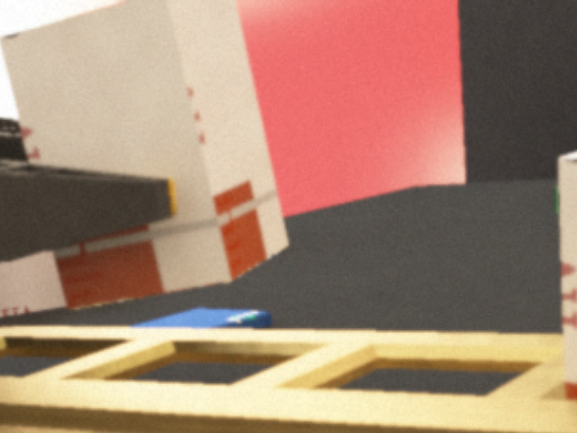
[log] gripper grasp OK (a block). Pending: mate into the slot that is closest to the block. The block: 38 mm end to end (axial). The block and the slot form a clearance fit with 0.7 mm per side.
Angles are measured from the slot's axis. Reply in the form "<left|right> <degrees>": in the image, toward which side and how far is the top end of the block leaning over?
left 7.8

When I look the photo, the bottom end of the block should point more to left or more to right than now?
left

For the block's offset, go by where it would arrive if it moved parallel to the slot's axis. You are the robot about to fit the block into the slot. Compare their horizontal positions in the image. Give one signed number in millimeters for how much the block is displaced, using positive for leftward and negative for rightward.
+1 mm

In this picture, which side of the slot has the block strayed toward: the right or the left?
It has strayed toward the left.

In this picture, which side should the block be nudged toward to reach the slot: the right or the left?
It should be nudged toward the right.

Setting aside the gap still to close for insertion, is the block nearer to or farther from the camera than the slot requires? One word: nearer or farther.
nearer

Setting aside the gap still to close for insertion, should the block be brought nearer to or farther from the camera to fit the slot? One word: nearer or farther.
farther

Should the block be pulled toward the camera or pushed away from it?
pushed
